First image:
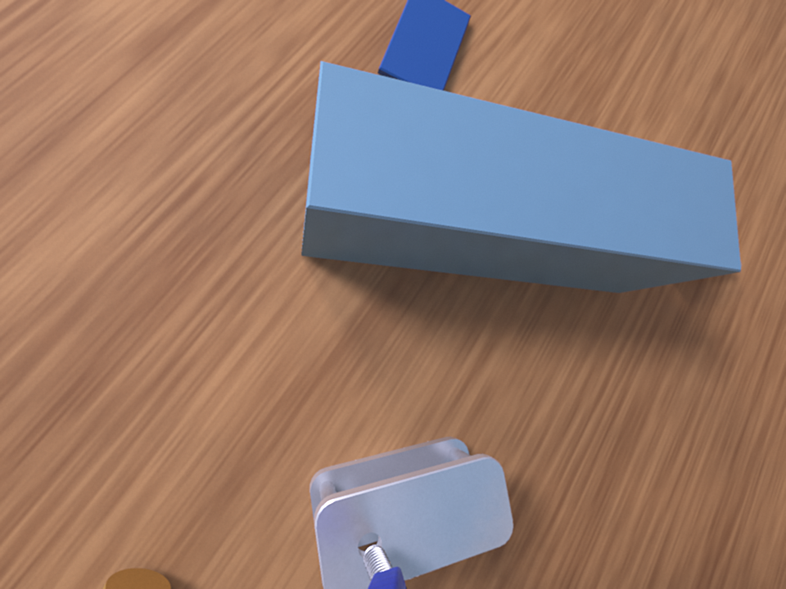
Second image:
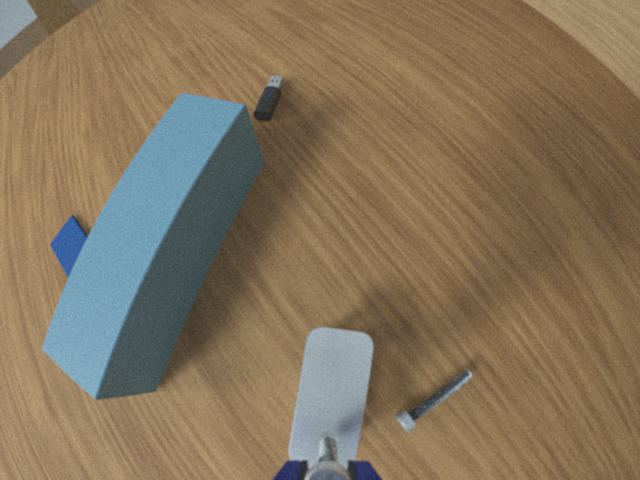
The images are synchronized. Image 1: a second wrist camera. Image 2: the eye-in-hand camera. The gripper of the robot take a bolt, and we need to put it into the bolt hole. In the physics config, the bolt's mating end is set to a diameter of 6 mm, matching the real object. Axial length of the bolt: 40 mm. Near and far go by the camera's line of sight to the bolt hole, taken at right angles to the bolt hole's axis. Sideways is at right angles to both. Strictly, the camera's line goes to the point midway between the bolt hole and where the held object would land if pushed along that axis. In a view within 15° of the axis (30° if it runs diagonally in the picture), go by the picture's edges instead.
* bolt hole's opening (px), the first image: (370, 545)
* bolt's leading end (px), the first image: (374, 556)
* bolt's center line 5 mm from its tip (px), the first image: (378, 567)
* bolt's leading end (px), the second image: (328, 443)
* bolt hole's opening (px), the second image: (328, 439)
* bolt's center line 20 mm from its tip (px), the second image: (327, 461)
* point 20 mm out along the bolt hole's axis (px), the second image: (328, 455)
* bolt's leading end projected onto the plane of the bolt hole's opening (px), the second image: (328, 439)
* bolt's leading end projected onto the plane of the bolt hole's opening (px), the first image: (369, 545)
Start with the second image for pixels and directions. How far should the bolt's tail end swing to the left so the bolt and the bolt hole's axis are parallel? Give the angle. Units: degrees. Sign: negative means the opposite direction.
0
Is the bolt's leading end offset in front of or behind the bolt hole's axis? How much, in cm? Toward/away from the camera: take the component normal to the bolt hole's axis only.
0.00 cm
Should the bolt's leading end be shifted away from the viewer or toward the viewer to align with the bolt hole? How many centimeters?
0.00 cm
